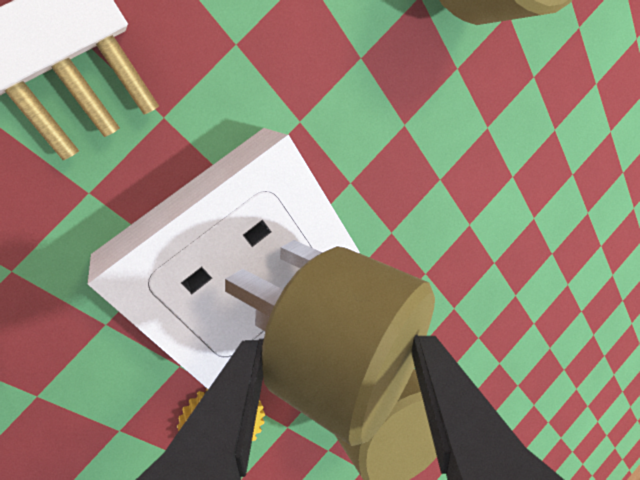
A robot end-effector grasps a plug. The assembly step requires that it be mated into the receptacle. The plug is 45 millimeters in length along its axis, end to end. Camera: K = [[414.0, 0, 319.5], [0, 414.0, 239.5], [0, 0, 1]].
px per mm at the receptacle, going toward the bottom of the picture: 3.0
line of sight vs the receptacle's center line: 29.0°
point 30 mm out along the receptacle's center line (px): x=280, y=327
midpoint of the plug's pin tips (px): x=259, y=290
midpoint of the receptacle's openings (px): x=245, y=278
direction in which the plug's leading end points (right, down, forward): [-0.82, -0.35, 0.45]
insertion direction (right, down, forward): [-0.43, -0.32, 0.84]
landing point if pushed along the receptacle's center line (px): x=251, y=278
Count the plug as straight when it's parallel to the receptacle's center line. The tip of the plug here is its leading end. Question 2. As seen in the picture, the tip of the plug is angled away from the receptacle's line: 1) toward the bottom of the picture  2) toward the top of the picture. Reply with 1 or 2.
2
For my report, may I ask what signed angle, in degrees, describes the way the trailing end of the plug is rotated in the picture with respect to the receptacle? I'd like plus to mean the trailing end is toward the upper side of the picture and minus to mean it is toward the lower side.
-9.6°
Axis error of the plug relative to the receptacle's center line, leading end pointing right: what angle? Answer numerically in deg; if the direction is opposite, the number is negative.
-30.4
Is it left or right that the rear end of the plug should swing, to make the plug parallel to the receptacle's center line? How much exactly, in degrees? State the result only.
left, 30.4°
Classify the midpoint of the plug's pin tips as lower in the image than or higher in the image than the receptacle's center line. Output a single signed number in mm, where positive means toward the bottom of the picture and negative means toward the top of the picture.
1
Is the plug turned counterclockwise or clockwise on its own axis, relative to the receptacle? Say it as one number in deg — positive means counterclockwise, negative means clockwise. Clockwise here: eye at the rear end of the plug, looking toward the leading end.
-31.1
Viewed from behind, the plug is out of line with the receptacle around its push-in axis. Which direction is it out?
Clockwise
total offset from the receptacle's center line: 2 mm
